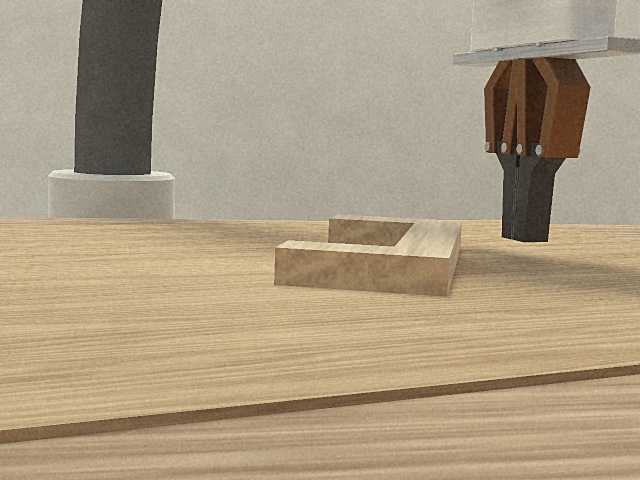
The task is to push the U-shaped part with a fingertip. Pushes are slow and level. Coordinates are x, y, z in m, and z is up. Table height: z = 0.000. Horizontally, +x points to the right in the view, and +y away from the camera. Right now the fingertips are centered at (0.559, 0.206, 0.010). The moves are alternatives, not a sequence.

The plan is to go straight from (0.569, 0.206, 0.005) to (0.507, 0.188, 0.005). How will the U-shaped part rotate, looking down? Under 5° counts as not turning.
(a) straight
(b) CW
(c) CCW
c

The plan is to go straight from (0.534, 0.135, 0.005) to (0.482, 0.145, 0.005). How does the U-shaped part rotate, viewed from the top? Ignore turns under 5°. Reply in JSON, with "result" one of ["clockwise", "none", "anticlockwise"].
{"result": "clockwise"}

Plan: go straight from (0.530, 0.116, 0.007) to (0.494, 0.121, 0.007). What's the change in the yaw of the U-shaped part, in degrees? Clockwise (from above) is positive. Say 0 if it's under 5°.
16

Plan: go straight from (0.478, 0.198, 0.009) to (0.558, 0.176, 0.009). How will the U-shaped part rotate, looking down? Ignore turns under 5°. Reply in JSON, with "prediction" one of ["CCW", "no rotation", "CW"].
{"prediction": "CW"}

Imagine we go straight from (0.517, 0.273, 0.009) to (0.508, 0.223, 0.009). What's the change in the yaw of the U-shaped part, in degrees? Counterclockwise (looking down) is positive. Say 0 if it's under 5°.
0

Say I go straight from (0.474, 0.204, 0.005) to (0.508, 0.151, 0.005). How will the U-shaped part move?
It slides, and turns counterclockwise by about 10° (seen from above).
